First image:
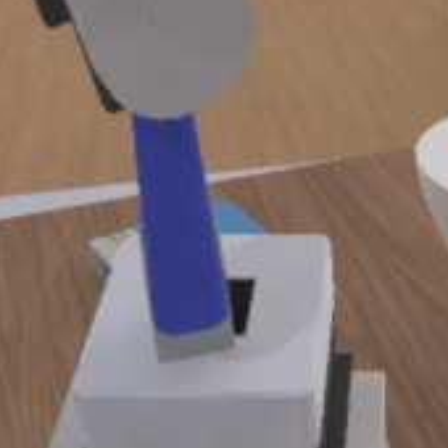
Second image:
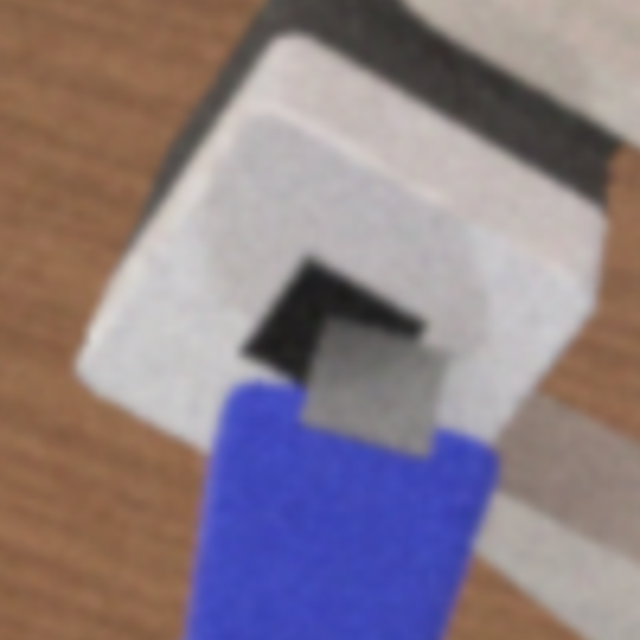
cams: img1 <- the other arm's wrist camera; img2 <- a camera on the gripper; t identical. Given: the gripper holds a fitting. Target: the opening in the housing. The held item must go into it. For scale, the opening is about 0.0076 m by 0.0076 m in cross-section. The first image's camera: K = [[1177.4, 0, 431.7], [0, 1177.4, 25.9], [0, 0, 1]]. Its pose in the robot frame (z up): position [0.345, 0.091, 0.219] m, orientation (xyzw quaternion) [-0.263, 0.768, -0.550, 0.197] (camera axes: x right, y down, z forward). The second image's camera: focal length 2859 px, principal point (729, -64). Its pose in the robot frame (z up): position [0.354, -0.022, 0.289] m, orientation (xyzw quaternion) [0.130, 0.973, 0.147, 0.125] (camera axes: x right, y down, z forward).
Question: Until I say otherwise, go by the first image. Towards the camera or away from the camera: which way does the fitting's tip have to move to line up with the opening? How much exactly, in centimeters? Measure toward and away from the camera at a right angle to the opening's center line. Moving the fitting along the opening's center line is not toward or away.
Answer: 0.28 cm away
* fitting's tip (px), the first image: (192, 330)
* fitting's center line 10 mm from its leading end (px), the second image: (347, 494)
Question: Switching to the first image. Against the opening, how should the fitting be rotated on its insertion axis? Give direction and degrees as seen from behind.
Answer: Clockwise 16°
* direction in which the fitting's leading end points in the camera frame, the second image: [0.03, -0.42, 0.91]
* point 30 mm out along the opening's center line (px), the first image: (173, 27)
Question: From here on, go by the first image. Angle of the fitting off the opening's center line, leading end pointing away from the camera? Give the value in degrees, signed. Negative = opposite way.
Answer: 0
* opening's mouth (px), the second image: (333, 338)
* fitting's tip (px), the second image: (374, 381)
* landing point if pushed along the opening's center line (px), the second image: (374, 380)
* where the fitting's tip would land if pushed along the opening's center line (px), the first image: (193, 331)
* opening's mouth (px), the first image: (210, 306)
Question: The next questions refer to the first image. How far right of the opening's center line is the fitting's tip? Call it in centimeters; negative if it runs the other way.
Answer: -0.18
